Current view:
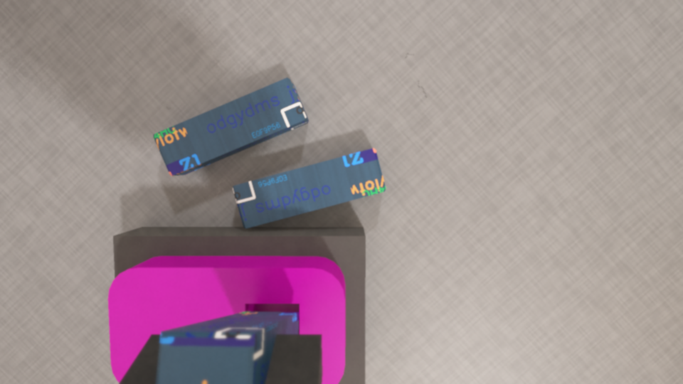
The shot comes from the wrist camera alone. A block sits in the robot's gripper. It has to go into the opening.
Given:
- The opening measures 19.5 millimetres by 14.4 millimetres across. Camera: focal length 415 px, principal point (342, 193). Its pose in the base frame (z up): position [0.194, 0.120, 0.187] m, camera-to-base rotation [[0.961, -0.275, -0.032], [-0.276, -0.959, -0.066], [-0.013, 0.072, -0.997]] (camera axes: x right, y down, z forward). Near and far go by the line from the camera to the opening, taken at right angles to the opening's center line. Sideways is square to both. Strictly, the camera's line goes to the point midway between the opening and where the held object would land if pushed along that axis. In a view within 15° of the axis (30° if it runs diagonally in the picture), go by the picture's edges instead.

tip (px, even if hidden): (271, 332)
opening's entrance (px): (272, 323)
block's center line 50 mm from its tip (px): (224, 358)
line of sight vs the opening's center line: 24°
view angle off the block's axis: 13°
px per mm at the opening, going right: 2.8
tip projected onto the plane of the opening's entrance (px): (275, 323)
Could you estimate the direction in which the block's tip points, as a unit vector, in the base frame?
[-0.05, -0.28, -0.96]
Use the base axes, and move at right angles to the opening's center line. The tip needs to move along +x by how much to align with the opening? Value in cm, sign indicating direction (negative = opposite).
-0.11
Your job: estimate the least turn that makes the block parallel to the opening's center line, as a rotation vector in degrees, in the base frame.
[16, -3, 0]
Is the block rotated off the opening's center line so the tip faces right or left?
right
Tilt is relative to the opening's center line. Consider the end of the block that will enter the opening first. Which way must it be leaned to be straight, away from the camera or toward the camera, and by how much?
Toward the camera, 14°
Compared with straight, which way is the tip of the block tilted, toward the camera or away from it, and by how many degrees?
Away from the camera, 14°
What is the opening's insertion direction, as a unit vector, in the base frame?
[0.00, 0.00, -1.00]
